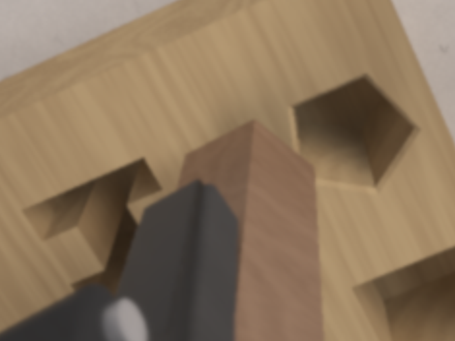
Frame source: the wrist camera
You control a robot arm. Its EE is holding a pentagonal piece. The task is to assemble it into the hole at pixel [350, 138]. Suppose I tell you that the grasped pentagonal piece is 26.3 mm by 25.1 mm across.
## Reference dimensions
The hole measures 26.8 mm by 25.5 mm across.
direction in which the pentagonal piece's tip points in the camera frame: [0.00, -0.31, 0.95]
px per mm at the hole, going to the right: 4.7
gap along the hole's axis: 8 mm
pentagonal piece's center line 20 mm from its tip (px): (242, 240)
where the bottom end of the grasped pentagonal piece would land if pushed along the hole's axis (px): (249, 158)

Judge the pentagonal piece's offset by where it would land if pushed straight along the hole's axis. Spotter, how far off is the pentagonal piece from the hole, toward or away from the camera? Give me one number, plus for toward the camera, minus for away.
-3 mm
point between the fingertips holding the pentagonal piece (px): (245, 299)

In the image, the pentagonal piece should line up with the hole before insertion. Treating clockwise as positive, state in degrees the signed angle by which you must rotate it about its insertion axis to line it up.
+5°

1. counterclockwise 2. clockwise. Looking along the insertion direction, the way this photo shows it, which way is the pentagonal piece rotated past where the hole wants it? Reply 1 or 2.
1
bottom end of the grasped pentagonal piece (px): (248, 179)
